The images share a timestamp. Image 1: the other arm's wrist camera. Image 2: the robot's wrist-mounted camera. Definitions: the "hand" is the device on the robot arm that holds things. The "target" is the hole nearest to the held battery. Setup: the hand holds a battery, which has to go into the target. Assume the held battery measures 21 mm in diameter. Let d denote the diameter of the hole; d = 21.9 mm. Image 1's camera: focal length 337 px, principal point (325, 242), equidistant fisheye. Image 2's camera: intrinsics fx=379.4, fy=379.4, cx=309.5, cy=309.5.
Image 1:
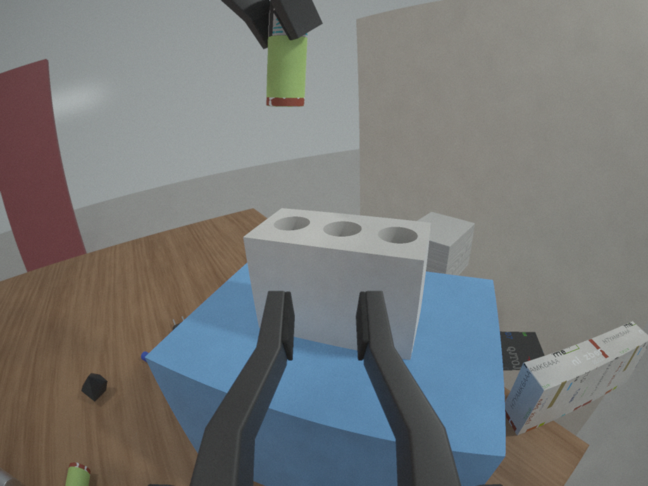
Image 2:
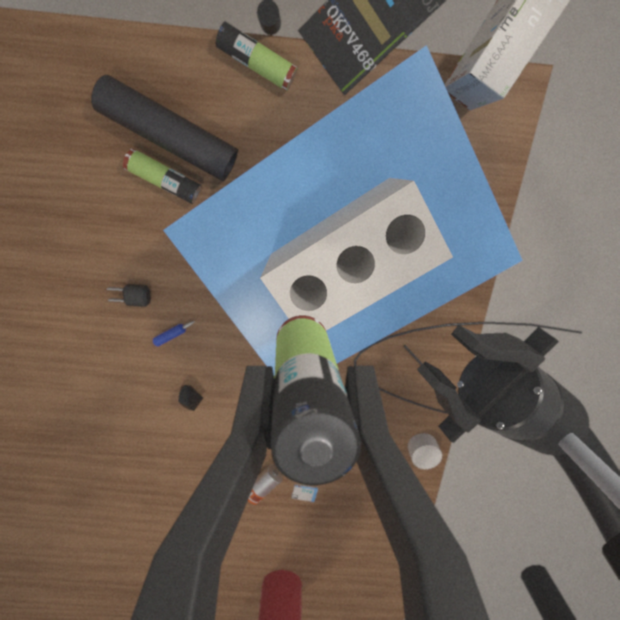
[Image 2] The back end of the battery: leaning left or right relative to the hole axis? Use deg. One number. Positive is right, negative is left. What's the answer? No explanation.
+3.8
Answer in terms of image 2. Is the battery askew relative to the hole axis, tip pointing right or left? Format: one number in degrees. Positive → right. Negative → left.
-3.8
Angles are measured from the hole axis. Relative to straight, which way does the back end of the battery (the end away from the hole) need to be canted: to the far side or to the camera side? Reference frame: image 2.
Far side
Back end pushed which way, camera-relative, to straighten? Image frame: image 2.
Away from the camera.
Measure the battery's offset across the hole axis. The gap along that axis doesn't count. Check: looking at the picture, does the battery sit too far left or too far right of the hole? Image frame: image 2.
Too far left
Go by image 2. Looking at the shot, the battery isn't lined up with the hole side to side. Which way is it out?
Left
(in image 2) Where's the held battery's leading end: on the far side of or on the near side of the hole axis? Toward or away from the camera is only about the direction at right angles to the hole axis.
Near side
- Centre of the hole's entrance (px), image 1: (291, 223)
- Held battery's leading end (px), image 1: (285, 105)
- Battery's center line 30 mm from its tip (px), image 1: (287, 52)
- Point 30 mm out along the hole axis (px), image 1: (287, 174)
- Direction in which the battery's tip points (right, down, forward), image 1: [-0.05, 0.89, 0.45]
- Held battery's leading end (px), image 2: (301, 339)
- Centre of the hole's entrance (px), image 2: (308, 293)
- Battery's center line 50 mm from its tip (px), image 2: (310, 404)
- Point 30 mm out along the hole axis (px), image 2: (308, 311)
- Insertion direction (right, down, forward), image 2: [0.00, -0.35, 0.94]
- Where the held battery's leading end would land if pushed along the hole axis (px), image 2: (304, 289)
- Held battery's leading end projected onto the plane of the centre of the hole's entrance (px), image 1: (293, 220)
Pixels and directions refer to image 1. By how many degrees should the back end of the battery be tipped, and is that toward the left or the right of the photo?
5.0°, toward the left.
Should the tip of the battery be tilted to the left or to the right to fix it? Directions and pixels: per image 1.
The tip should be tilted to the right.
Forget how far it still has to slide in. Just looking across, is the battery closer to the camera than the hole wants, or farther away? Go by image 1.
farther away
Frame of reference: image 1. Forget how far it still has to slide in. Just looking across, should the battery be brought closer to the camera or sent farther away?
closer
